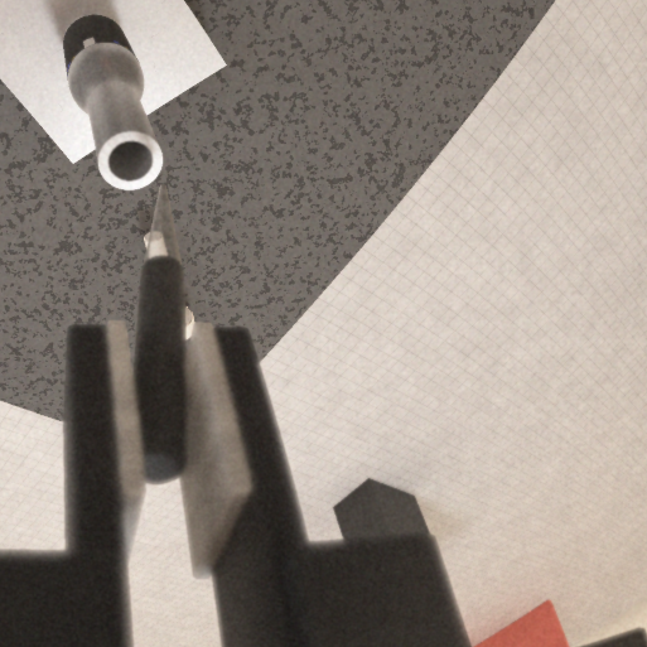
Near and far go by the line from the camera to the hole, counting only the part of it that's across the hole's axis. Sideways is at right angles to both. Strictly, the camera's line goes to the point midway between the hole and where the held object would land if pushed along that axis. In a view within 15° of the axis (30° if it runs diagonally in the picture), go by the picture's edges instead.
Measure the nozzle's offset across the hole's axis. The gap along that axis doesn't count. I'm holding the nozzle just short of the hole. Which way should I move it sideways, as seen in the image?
Left.
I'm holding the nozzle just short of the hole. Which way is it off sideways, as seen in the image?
Right.
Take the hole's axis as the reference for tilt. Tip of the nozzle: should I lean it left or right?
Left.
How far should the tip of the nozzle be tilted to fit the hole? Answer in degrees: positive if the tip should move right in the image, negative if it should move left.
-8°
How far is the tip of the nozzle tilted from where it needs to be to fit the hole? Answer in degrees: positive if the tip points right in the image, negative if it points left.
+8°
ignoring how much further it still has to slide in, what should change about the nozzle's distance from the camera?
make it closer
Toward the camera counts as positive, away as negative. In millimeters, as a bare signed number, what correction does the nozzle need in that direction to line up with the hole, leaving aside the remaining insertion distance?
4.9
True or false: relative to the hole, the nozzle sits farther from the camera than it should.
True
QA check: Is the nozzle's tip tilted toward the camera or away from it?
The tip is tilted 6° away from the camera.
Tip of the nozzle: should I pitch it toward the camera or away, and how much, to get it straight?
Toward, 6°
